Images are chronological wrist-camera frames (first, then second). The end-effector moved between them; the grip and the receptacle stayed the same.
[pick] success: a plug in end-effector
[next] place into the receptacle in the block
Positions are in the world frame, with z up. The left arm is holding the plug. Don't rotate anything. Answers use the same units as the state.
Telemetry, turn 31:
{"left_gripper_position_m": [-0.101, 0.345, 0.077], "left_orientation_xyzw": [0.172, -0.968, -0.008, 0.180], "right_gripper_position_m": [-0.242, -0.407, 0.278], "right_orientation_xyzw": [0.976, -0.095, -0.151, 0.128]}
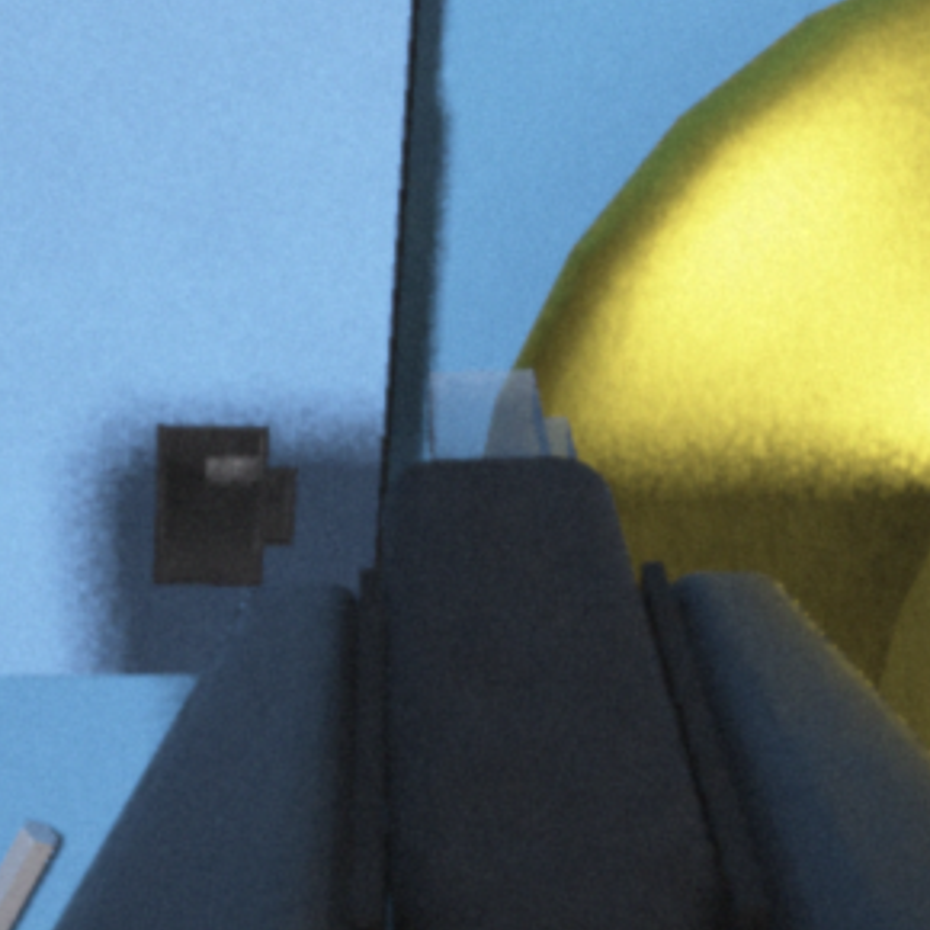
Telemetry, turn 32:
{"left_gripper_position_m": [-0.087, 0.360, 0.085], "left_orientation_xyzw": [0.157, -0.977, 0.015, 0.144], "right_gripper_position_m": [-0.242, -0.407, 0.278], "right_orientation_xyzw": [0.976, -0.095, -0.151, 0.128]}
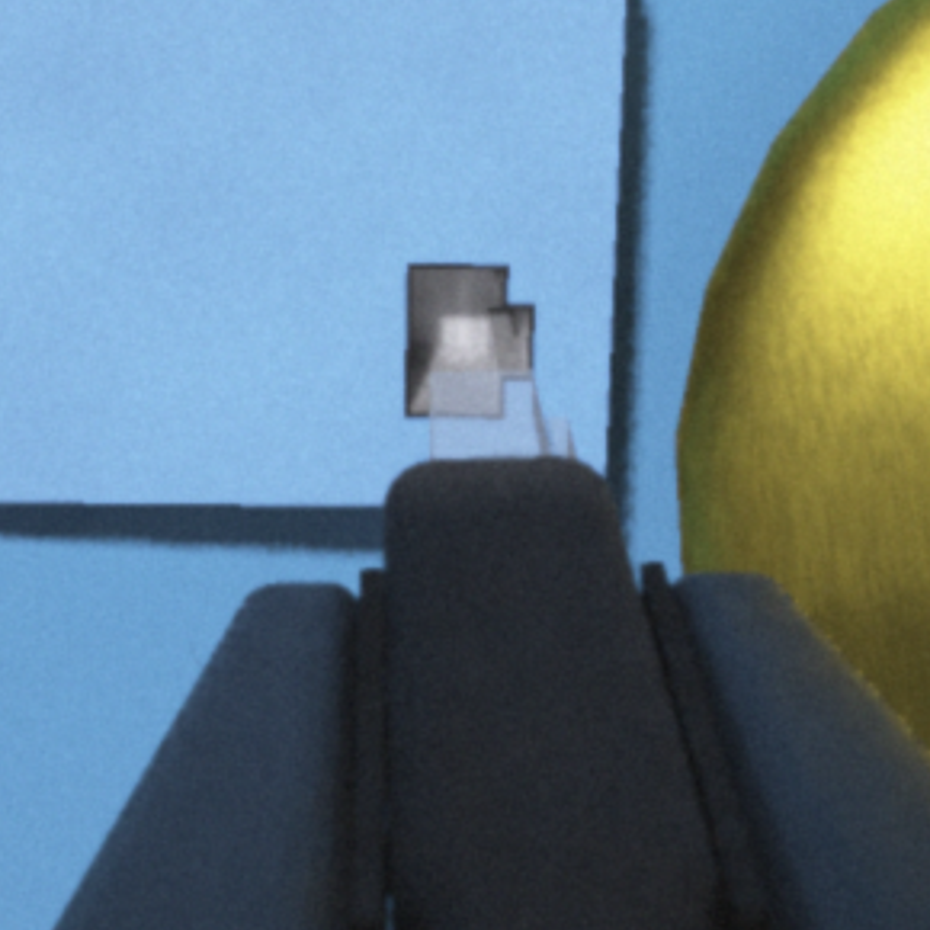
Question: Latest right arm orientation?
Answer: [0.976, -0.095, -0.151, 0.128]

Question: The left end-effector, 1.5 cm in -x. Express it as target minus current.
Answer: [-0.015, 0.000, 0.000]

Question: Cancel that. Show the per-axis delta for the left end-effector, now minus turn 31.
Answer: [0.014, 0.015, 0.008]
